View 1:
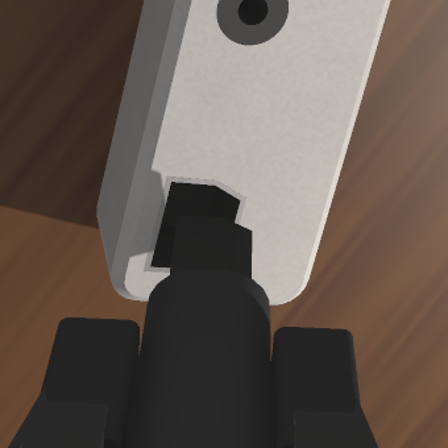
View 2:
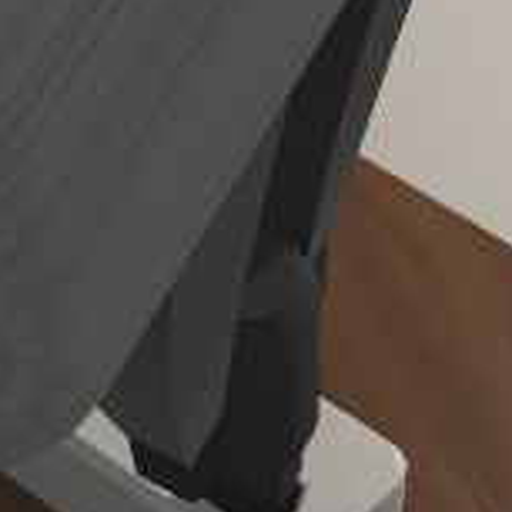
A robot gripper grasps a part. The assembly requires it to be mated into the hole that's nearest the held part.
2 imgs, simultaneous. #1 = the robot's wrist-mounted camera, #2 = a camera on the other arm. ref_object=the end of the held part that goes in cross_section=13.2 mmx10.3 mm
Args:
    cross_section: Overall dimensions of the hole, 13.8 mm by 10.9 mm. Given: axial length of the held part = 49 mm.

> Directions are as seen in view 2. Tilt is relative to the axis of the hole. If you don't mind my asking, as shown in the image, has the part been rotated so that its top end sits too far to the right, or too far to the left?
Its top end sits 2° too far to the left.
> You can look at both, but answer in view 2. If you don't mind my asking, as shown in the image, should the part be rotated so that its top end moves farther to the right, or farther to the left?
Its top end should move 2° farther to the right.
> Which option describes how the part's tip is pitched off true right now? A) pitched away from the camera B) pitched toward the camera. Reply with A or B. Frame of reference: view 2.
A
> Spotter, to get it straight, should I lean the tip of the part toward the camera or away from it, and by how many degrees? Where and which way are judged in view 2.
Toward the camera, 17°
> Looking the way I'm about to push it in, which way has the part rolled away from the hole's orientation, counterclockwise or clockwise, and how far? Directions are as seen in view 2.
Counterclockwise, 11°.
